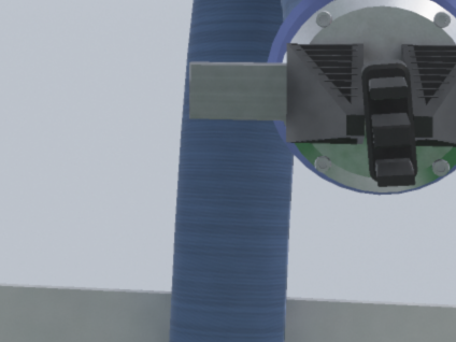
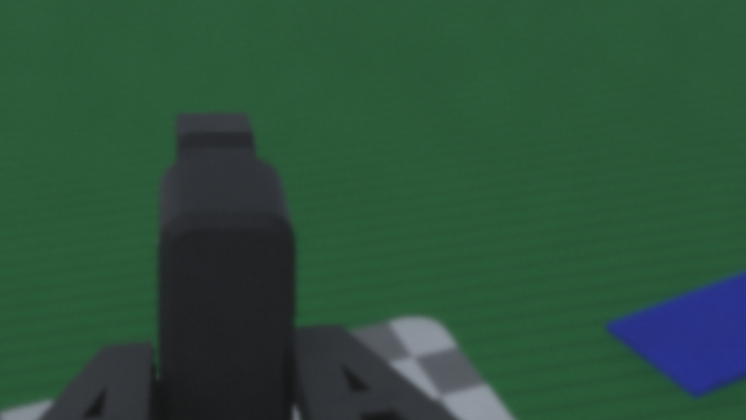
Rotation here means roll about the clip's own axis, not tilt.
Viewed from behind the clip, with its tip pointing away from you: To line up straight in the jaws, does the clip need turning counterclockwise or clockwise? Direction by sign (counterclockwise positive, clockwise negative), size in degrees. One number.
+4.9
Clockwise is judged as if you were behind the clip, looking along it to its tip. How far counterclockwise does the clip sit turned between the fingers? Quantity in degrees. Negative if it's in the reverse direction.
-4.9
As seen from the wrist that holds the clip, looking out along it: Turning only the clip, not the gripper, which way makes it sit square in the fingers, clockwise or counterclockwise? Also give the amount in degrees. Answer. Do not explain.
Counterclockwise, 4.9°
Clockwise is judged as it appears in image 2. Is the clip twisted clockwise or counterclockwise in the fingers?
Clockwise
